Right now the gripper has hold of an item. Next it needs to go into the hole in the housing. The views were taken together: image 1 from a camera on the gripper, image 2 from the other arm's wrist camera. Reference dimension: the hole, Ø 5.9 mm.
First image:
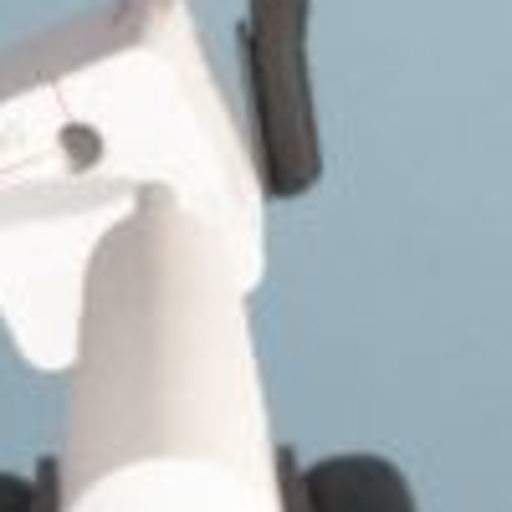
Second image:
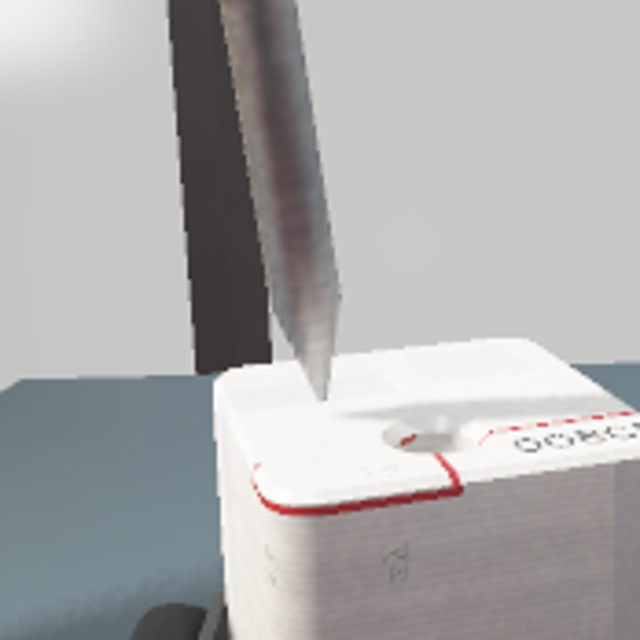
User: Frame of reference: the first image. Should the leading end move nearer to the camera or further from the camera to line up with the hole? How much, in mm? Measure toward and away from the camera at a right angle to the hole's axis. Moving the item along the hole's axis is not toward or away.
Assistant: nearer, 1 mm
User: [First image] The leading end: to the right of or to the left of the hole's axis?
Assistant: right
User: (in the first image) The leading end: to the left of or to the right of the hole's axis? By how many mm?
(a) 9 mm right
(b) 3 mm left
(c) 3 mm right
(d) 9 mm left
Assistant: a
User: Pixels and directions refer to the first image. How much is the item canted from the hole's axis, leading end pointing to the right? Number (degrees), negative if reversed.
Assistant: -3.1
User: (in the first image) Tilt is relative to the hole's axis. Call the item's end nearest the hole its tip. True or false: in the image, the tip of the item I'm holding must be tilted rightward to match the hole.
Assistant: True
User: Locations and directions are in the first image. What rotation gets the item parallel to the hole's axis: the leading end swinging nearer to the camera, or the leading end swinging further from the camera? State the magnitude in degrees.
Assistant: nearer, 6.7°
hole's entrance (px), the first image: [74, 150]
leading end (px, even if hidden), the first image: [154, 184]
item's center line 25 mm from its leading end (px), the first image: [157, 251]
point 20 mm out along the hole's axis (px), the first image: [49, 216]
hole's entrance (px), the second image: [435, 434]
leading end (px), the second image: [322, 400]
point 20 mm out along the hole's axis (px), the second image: [427, 148]
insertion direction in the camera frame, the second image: [0.03, 0.98, 0.19]
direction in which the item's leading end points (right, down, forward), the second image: [0.13, 0.95, 0.27]
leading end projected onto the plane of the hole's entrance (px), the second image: [323, 417]
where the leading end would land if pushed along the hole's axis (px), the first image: [155, 180]
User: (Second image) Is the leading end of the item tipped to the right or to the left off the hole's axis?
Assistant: right
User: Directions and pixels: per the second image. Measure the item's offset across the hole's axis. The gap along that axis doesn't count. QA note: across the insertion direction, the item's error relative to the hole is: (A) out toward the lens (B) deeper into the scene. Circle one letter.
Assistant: B
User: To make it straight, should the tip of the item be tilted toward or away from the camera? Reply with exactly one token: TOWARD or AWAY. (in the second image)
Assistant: TOWARD
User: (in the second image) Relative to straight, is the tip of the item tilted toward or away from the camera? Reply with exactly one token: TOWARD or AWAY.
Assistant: AWAY
